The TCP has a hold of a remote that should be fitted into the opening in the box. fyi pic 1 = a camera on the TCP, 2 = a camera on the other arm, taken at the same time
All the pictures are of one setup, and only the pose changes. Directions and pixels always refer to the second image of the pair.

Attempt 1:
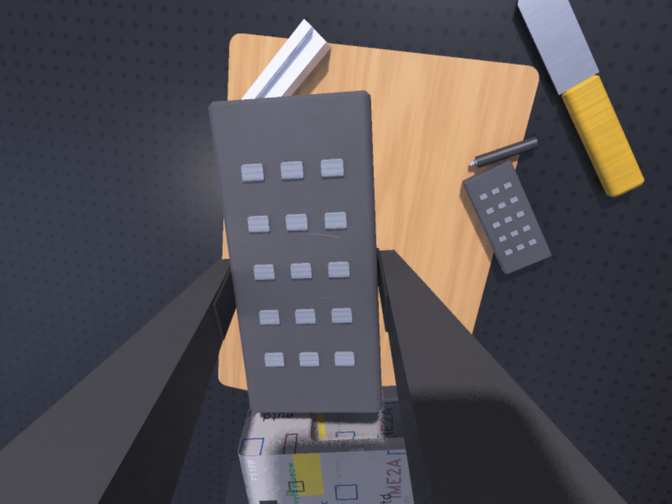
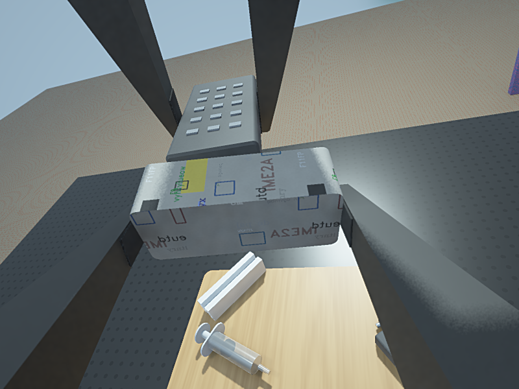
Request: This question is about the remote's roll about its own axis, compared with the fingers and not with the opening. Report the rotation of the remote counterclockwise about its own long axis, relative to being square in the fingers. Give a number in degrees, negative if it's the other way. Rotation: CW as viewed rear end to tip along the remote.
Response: -4
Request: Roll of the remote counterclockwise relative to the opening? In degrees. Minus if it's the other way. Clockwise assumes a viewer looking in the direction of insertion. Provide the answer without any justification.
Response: -4
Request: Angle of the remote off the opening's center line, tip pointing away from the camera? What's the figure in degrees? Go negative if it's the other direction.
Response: -7
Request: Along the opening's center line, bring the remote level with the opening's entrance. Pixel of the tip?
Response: (213, 180)

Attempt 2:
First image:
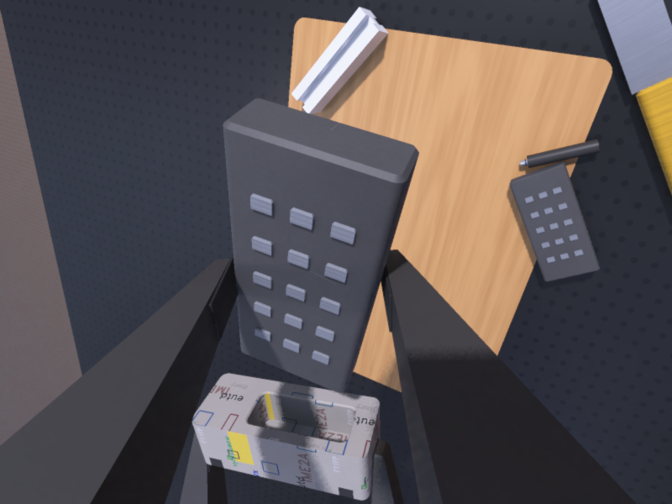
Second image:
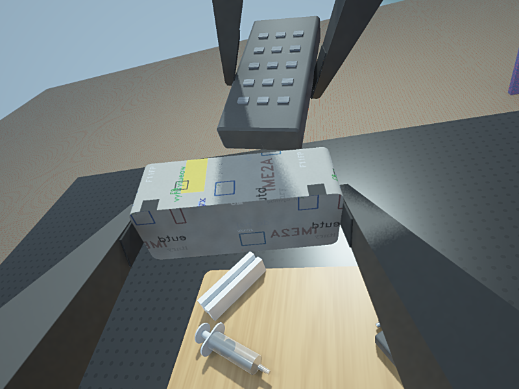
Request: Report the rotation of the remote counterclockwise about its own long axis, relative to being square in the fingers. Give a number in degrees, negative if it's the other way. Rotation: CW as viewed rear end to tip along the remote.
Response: -22
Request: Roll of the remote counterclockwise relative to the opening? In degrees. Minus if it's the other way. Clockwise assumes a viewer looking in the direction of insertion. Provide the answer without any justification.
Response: -5
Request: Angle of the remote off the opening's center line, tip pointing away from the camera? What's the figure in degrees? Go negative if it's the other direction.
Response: 14
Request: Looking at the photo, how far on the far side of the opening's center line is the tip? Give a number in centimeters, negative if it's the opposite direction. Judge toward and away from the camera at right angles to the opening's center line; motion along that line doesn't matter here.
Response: 0.14
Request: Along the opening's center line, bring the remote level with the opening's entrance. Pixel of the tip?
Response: (261, 182)

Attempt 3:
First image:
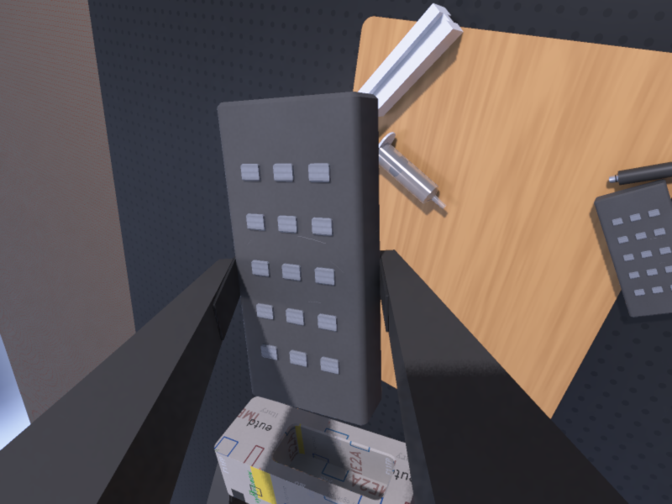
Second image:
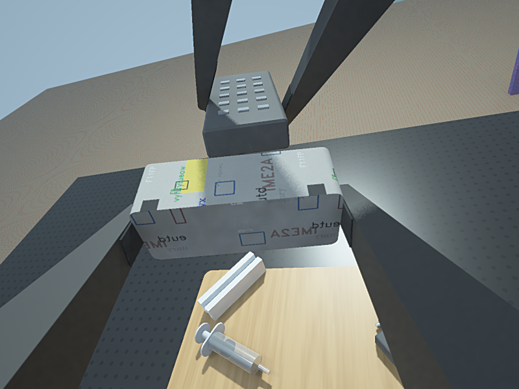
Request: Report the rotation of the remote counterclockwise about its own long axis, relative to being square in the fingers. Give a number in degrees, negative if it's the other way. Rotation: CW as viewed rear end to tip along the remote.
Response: -25
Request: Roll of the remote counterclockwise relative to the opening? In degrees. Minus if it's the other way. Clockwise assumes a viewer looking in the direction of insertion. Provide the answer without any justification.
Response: 0
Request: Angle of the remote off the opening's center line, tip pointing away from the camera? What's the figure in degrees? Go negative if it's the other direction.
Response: -10
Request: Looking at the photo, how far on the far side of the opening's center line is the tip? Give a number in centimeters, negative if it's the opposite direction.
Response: 0.00
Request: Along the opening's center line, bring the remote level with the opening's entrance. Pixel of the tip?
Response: (247, 179)

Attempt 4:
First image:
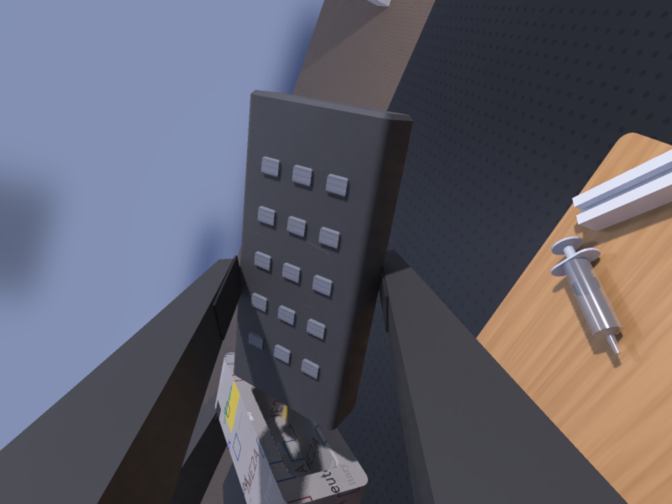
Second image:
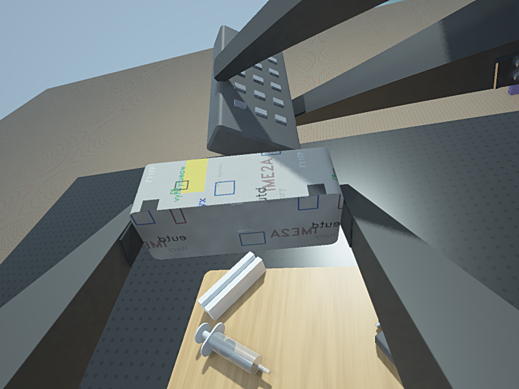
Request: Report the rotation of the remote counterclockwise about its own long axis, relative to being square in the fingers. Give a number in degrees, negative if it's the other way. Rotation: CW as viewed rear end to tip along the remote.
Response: -31
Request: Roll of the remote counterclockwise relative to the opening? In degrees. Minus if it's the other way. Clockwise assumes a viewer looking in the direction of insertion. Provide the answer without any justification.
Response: 31
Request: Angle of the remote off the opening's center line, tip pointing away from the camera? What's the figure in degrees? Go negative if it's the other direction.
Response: 7
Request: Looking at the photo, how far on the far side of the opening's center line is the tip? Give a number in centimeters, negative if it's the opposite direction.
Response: -0.27
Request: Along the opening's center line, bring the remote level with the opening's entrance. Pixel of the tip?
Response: (256, 174)

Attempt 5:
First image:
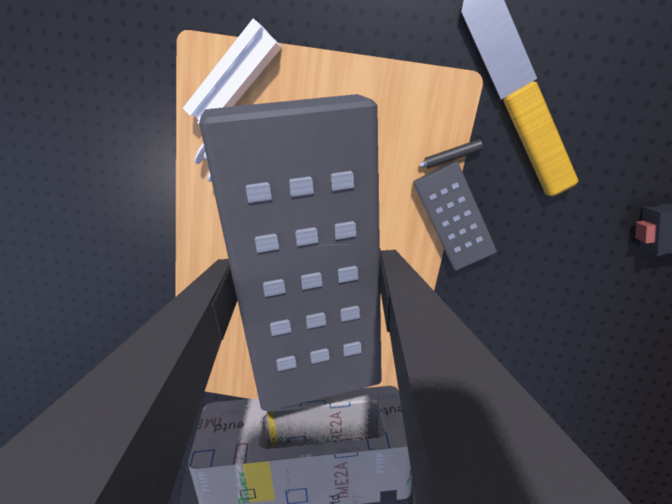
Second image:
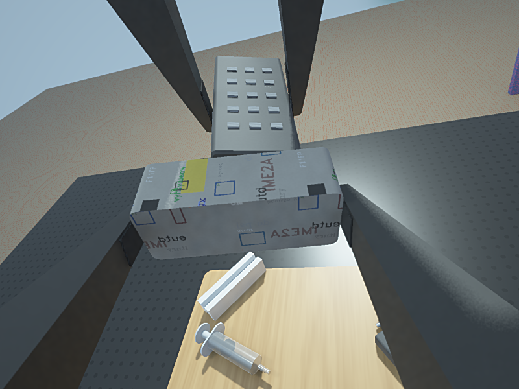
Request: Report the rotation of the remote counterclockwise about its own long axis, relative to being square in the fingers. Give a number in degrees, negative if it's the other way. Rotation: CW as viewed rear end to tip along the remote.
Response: 14
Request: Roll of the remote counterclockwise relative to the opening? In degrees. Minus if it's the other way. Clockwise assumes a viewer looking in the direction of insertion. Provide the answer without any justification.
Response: 9
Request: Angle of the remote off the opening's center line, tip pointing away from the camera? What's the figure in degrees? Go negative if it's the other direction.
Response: 4
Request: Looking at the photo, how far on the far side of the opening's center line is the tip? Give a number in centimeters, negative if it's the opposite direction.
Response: 0.37
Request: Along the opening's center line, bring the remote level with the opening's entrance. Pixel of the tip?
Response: (257, 186)

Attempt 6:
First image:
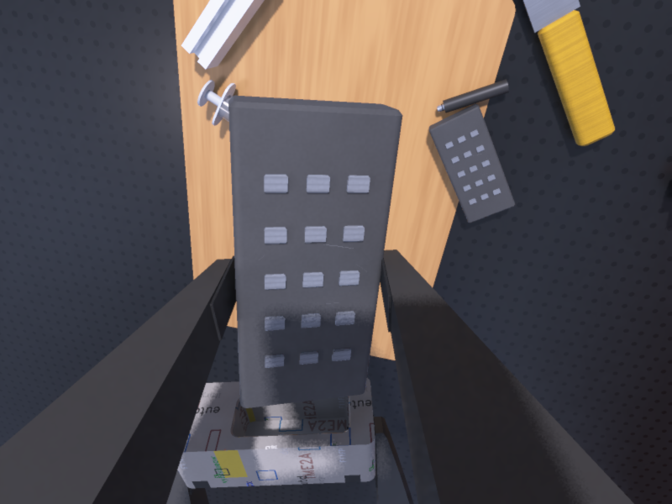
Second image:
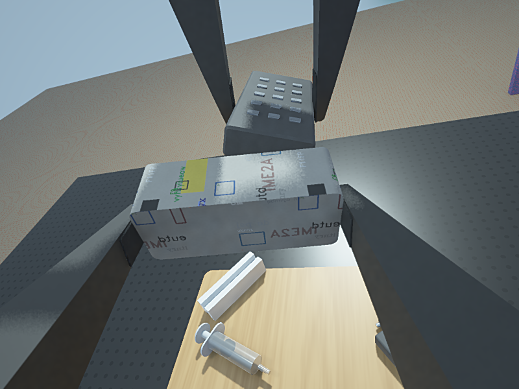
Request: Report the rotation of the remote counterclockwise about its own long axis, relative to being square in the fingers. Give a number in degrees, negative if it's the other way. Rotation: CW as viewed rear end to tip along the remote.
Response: 13
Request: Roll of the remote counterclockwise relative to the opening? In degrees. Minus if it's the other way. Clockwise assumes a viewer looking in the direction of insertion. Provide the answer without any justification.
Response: 13
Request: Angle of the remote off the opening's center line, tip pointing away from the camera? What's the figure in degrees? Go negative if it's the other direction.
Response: -10
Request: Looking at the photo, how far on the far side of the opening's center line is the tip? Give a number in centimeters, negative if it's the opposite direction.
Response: -0.18
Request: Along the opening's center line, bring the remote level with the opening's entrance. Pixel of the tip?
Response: (270, 174)
